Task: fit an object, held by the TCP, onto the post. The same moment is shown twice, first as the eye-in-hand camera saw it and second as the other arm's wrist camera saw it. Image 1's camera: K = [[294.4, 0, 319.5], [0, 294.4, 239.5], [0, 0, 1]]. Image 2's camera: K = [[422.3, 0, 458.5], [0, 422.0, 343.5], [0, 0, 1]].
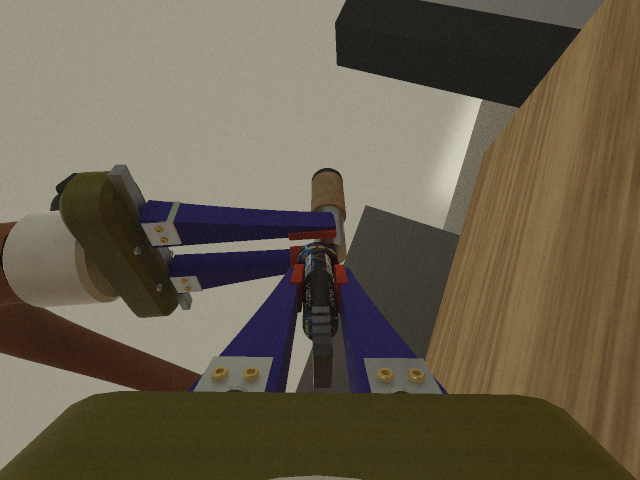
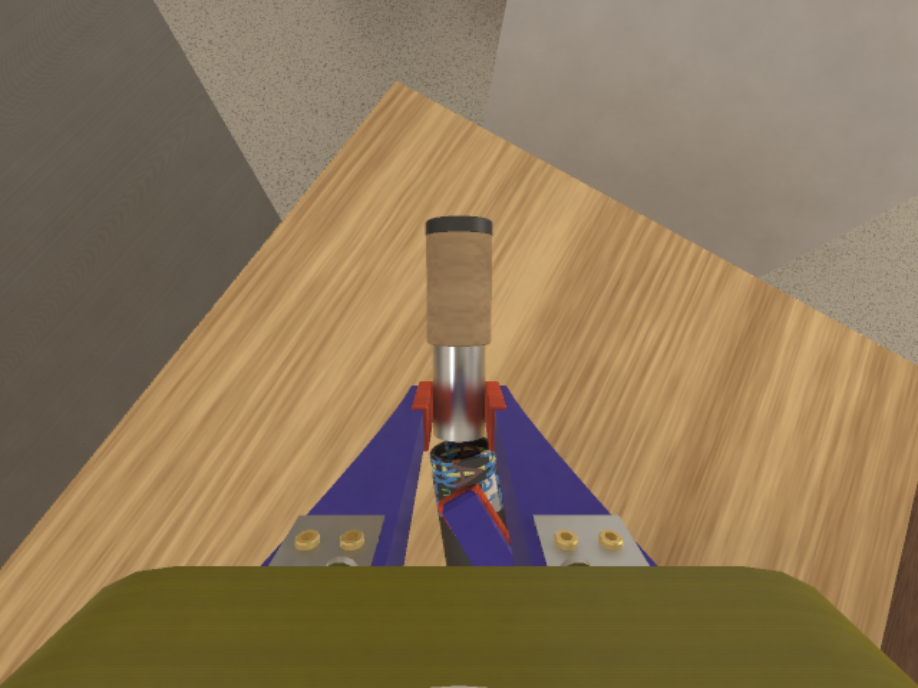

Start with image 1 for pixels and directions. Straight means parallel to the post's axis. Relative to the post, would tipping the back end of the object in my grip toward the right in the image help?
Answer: No
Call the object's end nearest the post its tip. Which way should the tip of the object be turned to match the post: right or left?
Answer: Right
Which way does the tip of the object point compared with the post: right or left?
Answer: Left
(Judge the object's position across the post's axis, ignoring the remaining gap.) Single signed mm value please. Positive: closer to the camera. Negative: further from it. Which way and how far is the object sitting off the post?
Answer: 1
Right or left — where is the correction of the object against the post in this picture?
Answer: Right
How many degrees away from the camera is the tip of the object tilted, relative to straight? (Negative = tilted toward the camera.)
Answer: 9°
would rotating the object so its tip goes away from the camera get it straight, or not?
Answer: no
